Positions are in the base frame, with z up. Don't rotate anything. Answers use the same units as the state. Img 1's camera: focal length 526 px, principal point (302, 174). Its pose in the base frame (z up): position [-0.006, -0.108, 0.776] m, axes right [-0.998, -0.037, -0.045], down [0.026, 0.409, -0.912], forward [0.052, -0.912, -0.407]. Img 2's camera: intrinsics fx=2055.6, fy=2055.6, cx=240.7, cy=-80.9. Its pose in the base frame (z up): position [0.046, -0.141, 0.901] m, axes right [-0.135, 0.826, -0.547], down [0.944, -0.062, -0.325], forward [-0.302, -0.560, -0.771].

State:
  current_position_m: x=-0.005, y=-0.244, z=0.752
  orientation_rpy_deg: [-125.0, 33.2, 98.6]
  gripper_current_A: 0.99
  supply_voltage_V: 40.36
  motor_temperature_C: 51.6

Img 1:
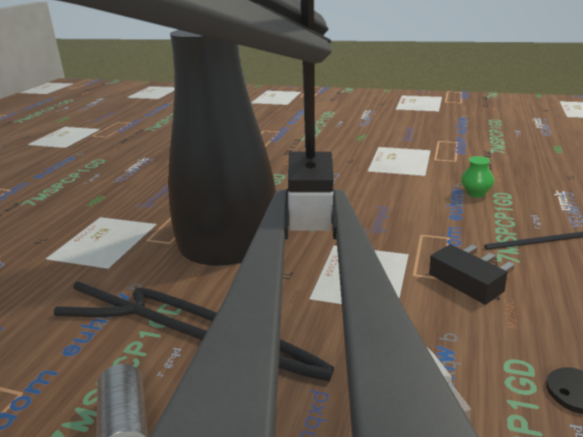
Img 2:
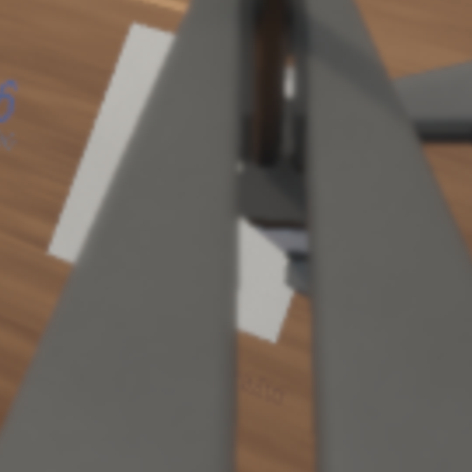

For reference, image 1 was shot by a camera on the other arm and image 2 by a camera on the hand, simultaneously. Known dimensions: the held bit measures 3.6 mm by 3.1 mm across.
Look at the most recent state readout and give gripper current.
0.99 A
